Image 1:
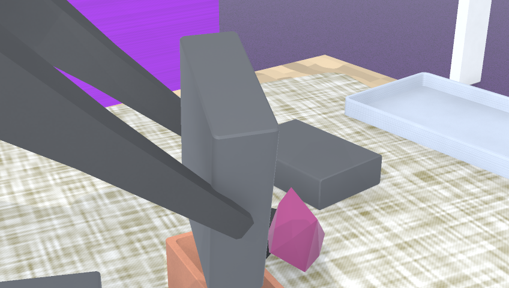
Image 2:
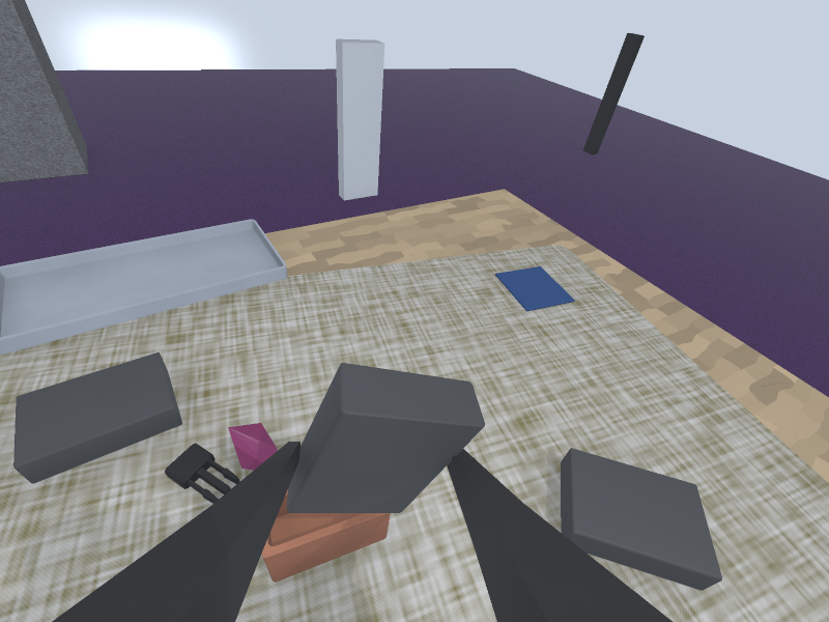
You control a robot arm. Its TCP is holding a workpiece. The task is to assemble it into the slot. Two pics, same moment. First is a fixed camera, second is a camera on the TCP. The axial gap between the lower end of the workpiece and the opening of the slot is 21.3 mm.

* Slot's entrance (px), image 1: [223, 264]
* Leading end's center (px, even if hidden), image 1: [220, 237]
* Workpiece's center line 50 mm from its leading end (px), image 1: [223, 147]
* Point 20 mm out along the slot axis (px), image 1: [222, 224]
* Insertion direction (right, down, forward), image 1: [0.00, 0.91, 0.41]
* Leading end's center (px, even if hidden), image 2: [347, 490]
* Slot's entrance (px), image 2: [324, 504]
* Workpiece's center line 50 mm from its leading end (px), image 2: [384, 438]
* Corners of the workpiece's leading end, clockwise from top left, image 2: [290, 468], [396, 472], [401, 512], [287, 512]
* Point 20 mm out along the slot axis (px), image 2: [322, 487]
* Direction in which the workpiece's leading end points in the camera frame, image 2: [-0.41, 0.70, 0.59]
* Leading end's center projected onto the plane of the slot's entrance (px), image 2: [347, 509]
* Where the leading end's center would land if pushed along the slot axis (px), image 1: [221, 280]
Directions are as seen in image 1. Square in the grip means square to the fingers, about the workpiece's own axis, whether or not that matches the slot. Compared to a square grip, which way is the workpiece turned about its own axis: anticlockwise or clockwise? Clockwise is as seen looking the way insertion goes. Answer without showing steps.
Anticlockwise
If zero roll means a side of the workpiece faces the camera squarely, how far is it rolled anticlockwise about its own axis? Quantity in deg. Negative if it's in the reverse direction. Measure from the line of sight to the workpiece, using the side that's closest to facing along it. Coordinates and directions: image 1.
15
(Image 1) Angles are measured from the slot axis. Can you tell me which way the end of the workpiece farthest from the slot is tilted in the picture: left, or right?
Right
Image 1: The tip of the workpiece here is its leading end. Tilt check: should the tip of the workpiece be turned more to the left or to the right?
right
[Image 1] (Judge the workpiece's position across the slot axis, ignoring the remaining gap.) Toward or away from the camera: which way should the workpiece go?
Away from the camera
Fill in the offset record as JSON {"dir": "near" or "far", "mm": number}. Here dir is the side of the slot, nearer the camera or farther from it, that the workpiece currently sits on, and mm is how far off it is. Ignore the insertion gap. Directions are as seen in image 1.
{"dir": "near", "mm": 12}
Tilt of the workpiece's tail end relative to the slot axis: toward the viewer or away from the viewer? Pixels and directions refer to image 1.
Toward
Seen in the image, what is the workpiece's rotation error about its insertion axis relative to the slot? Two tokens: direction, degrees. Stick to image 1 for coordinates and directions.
clockwise 12
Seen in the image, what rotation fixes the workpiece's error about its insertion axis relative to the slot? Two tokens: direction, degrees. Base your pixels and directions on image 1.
anticlockwise 12
